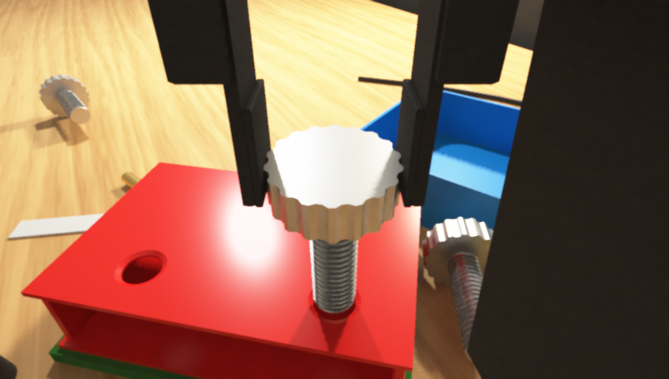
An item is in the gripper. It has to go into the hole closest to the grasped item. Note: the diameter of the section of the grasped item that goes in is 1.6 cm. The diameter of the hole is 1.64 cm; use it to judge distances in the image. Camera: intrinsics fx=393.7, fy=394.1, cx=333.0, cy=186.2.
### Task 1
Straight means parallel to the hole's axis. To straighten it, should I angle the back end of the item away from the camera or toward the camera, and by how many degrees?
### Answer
Away from the camera, 4 degrees
